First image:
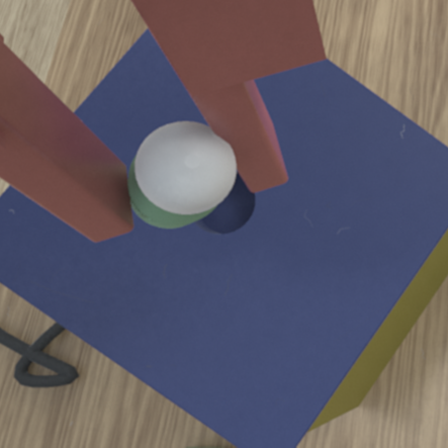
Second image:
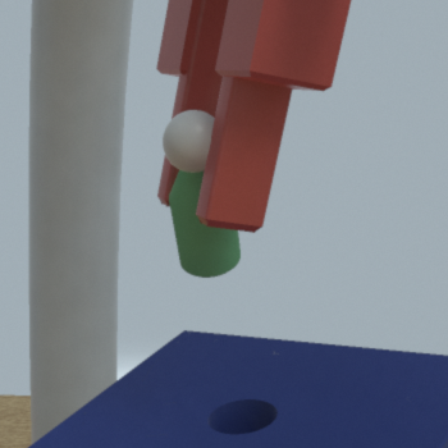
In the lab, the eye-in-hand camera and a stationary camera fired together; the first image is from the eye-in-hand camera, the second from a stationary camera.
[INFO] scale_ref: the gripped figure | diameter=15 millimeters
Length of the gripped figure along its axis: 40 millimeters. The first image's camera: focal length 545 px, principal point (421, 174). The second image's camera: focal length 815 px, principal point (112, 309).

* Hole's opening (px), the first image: (221, 201)
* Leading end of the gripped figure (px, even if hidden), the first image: (170, 190)
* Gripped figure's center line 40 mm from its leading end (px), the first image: (192, 161)
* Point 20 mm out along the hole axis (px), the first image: (202, 195)
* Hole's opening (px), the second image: (242, 416)
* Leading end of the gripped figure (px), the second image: (210, 259)
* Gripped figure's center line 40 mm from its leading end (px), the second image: (189, 114)
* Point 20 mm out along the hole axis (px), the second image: (230, 348)
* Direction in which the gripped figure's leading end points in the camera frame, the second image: [0.19, 0.74, 0.65]
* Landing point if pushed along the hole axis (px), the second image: (238, 417)
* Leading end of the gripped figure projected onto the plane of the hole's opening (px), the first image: (222, 205)

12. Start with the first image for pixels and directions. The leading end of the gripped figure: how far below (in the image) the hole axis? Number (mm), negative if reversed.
1.1

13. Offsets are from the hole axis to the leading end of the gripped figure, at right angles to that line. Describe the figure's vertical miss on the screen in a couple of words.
Too far down

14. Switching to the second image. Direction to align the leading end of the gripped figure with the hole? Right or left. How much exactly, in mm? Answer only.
Right, 1.1 mm

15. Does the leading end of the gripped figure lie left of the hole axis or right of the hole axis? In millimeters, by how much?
Left, 1.1 mm

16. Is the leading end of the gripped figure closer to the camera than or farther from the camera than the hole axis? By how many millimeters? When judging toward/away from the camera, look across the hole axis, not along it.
Closer, 0.2 mm
